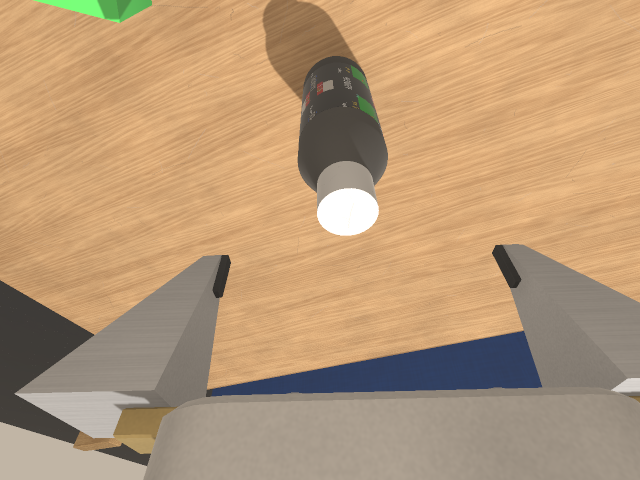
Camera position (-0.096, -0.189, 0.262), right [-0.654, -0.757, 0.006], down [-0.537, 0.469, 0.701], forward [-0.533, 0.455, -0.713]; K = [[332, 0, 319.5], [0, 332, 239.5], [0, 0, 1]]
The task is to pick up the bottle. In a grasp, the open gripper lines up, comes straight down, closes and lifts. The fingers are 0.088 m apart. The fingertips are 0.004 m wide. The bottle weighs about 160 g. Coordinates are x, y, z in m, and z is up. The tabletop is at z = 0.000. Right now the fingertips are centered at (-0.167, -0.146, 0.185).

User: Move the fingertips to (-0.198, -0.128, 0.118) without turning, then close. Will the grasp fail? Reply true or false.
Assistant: true
